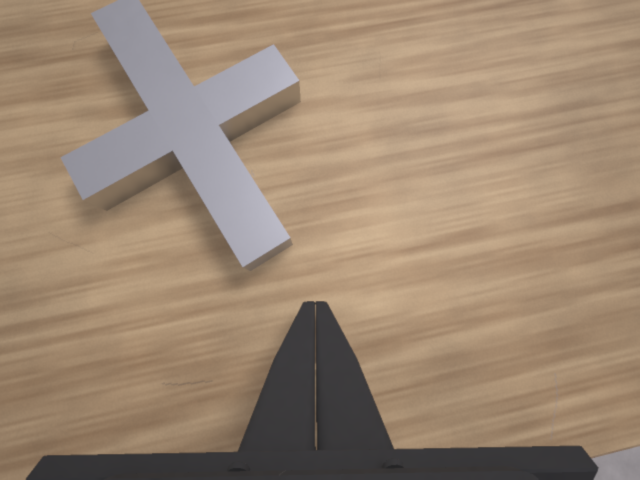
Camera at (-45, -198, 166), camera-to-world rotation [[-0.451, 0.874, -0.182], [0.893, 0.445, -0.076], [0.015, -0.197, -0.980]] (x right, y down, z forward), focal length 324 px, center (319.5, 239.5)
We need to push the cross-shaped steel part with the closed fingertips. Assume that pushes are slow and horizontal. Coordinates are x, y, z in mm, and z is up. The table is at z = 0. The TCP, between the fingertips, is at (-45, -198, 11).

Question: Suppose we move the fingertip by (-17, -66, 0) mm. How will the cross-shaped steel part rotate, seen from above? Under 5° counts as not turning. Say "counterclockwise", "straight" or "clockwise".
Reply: clockwise
